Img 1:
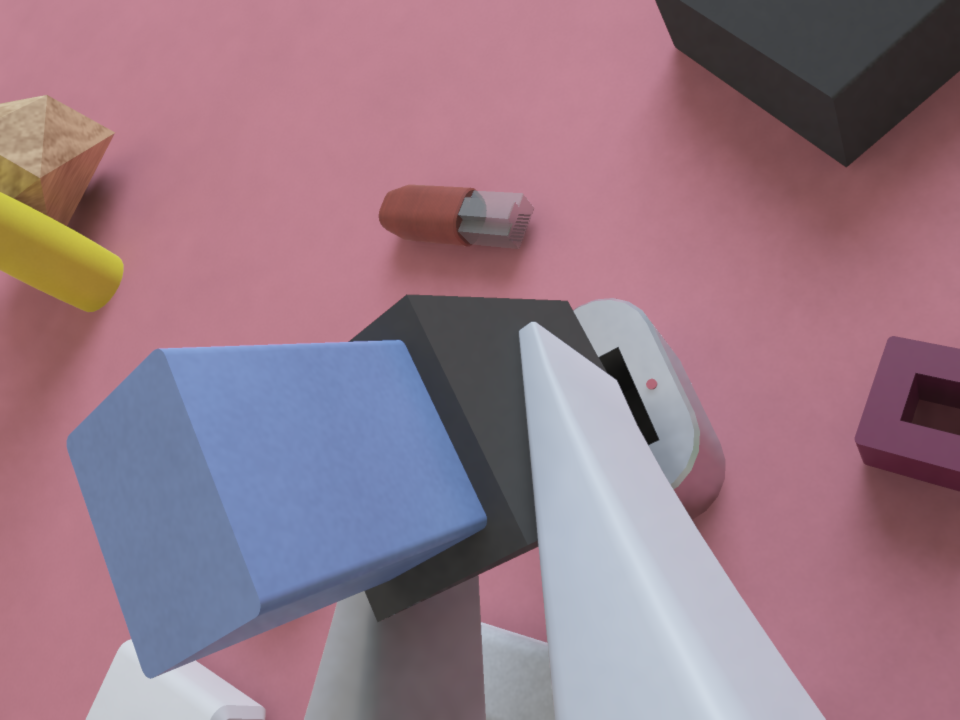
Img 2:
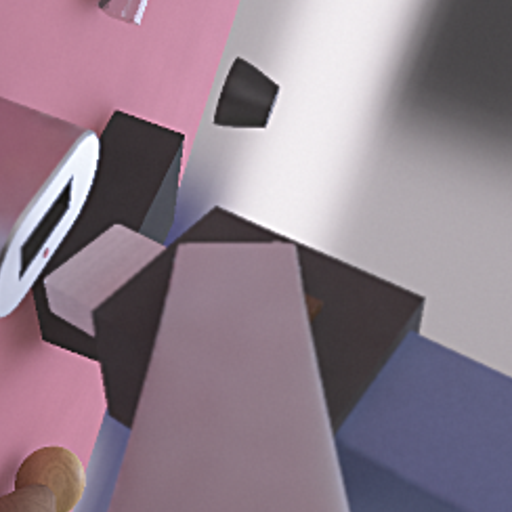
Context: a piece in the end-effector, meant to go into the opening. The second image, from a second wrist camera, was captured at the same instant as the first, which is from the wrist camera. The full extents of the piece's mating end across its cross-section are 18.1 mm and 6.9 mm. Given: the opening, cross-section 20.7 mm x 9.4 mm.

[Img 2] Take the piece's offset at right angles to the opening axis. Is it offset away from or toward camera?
Toward

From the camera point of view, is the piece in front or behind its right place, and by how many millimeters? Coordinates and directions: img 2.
In front, 4.0 mm

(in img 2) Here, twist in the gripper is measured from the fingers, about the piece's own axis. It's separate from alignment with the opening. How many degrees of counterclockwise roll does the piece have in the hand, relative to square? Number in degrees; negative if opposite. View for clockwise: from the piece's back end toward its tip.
-1

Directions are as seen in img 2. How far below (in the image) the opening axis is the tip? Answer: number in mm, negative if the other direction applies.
4.2

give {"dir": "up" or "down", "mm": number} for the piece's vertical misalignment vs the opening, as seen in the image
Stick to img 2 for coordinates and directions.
{"dir": "down", "mm": 4.2}

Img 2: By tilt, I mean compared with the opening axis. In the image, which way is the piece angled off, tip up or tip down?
Tip up

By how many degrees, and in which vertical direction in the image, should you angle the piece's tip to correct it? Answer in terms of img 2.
6° down

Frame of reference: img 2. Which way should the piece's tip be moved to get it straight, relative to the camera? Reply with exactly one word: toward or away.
toward

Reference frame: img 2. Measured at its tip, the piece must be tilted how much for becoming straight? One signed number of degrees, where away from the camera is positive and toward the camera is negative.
-24°
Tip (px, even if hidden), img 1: (605, 413)
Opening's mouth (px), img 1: (615, 403)
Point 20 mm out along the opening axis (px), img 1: (573, 363)
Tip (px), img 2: (83, 265)
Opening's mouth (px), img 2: (47, 225)
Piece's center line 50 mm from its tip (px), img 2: (330, 397)
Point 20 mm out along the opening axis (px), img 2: (149, 264)
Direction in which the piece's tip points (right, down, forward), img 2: [-0.82, -0.34, 0.47]
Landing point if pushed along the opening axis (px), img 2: (32, 245)
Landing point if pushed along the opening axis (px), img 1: (624, 430)
